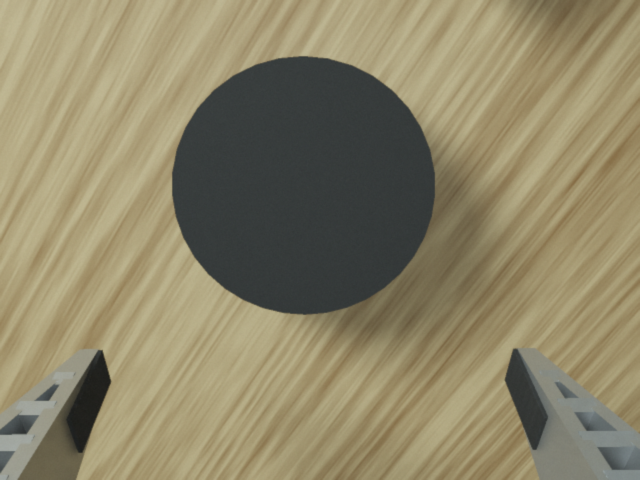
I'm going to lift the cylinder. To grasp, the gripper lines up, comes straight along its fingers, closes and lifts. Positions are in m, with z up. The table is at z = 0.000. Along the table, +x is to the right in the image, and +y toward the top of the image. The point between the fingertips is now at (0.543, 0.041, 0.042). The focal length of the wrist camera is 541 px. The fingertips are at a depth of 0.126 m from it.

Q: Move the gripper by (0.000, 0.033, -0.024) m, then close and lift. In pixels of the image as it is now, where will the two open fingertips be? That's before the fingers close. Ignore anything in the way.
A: (124, 201) and (488, 201)

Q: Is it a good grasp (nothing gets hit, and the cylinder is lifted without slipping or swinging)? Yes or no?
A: Yes

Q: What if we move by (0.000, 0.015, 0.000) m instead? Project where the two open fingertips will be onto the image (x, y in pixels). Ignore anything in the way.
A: (99, 307) and (515, 306)

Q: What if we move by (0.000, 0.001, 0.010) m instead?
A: (90, 385) and (524, 383)

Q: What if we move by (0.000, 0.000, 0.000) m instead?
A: (107, 365) and (508, 364)

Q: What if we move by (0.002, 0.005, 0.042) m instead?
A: (20, 477) and (620, 473)
